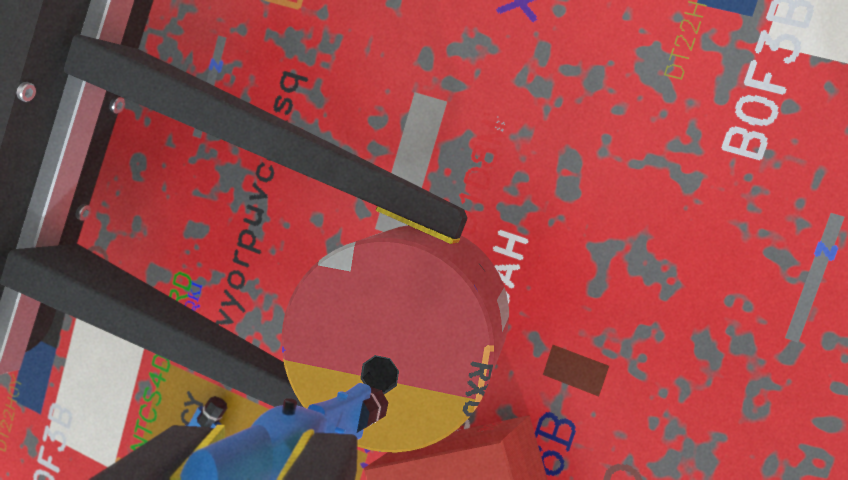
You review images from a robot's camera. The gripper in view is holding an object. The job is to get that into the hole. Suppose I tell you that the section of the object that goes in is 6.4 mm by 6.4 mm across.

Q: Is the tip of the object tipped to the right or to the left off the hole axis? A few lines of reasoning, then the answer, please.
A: Tip at [372, 404]
30 mm back along its center line: [297, 443]
If it were straight, that would be at [327, 456]
The difference has a component of 31.5 px to the left
At about 6.2 px/mm, that's 31.5 / 6.2 = 5.1 mm
Its tail end leans asin(5.1 / 30) = 10° that way, so its tip points to the right
Final answer: Right
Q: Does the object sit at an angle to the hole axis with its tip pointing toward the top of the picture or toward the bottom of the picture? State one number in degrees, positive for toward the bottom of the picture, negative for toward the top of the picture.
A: 3
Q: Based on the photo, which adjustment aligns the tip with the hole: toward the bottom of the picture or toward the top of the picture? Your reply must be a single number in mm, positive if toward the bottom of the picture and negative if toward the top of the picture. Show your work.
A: Tip at [372, 404], hole at [379, 374]
Gap along the axis ≈ 21.1 mm
Pushed straight in, it lands at [395, 377]
Its miss has a component of 1.6 px toward the bottom of the picture
Scale that way ≈ 4.6 px/mm
Offset = 1.6 / 4.6 = 0.3 mm
Final answer: -0.3
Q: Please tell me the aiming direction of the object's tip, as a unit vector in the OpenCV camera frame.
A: [0.34, -0.02, 0.94]
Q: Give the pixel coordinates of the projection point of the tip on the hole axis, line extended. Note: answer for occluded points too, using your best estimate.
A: [354, 401]
